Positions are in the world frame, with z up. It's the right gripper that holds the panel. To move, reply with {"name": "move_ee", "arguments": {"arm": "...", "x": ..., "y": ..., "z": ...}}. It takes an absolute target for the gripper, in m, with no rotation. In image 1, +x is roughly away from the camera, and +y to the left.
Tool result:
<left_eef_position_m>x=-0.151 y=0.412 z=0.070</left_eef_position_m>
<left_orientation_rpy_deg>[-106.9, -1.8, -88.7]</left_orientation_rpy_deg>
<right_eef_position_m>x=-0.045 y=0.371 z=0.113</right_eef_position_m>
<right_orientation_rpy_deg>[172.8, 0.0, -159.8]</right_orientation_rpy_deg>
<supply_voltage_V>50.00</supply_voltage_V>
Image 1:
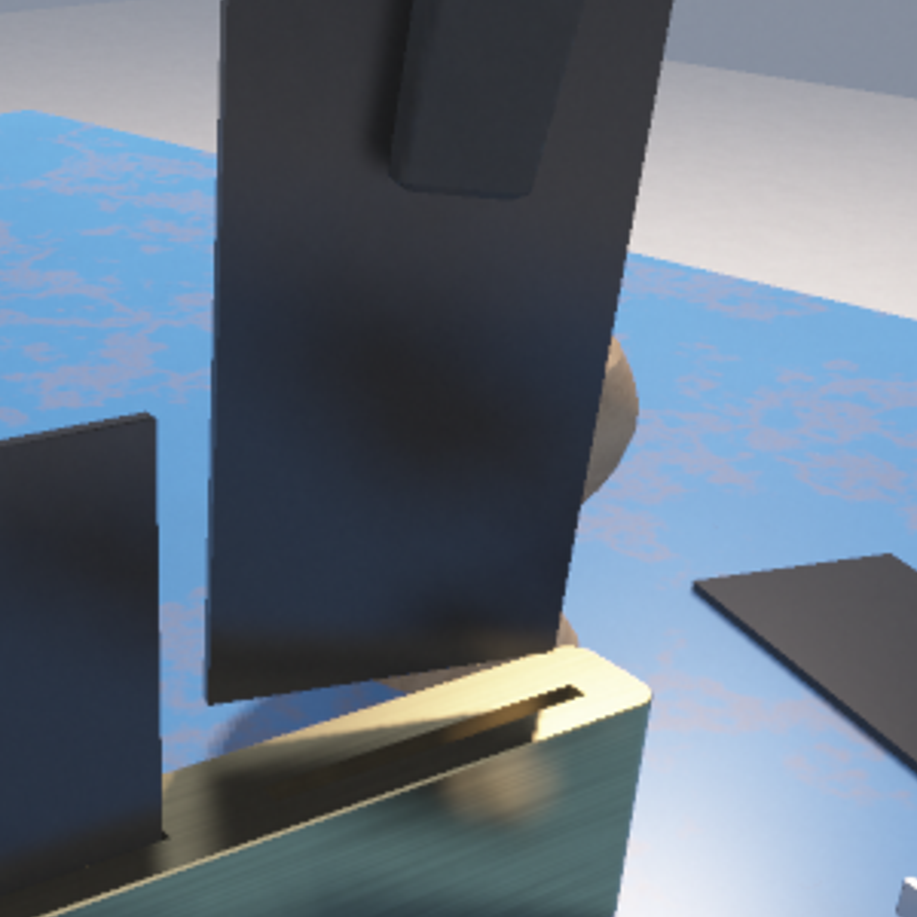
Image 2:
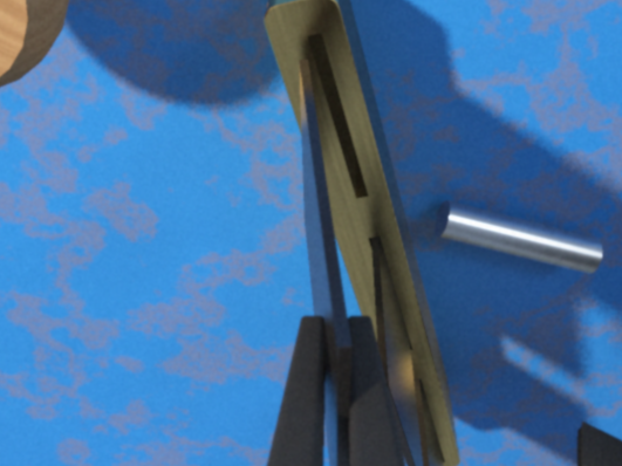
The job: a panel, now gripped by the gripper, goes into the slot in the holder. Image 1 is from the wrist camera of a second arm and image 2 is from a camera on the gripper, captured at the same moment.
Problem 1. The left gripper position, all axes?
x=-0.151 y=0.412 z=0.070
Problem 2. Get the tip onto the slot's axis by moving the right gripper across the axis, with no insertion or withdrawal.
{"name": "move_ee", "arguments": {"arm": "right", "x": -0.052, "y": 0.364, "z": 0.113}}
